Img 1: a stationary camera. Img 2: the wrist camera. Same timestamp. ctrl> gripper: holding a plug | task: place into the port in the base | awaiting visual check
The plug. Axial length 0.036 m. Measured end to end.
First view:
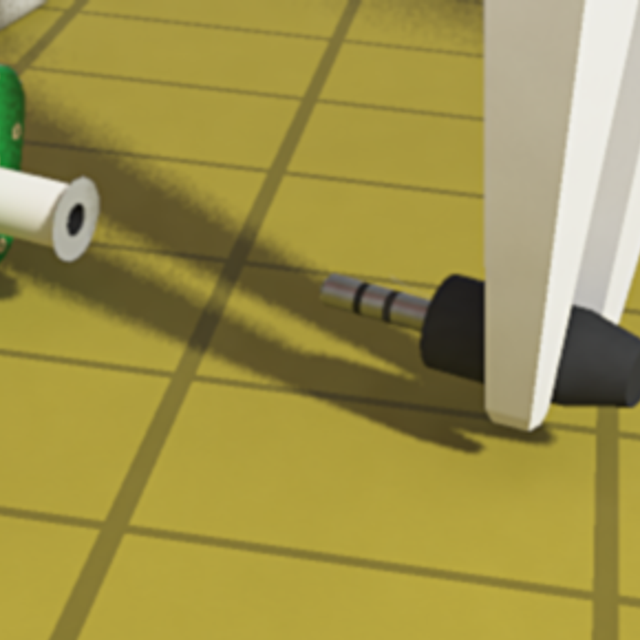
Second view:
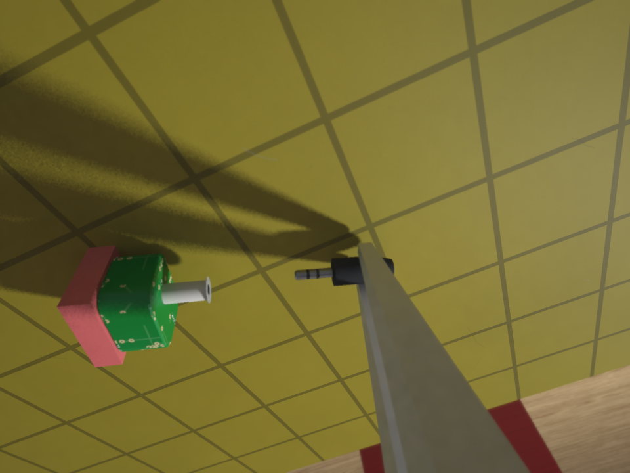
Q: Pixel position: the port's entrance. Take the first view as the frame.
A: [75, 219]

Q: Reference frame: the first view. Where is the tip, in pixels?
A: [326, 288]

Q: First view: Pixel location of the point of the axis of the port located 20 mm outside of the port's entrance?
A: [232, 258]

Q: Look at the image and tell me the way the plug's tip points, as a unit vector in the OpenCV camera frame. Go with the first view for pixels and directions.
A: [-0.80, -0.31, 0.52]

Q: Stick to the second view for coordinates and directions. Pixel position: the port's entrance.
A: [208, 289]

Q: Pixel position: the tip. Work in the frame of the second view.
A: [294, 275]

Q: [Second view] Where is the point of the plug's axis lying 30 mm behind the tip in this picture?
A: [375, 268]

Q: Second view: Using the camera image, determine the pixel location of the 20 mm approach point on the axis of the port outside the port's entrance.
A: [265, 284]

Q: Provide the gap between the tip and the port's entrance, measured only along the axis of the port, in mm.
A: 31 mm

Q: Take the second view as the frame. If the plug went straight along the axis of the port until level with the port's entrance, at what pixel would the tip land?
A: [207, 283]

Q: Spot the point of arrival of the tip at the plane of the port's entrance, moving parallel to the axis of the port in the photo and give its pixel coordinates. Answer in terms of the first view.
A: [83, 227]

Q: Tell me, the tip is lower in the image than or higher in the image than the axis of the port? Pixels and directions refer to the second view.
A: Higher

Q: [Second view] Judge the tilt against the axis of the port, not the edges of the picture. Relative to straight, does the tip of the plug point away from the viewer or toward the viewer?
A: toward

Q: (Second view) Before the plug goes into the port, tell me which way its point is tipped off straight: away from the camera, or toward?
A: Toward

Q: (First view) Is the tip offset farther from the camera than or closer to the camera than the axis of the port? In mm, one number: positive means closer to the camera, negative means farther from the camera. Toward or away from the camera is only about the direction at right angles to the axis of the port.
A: -2

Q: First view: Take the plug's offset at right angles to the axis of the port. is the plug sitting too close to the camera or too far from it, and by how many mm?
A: too far from the camera, 2 mm
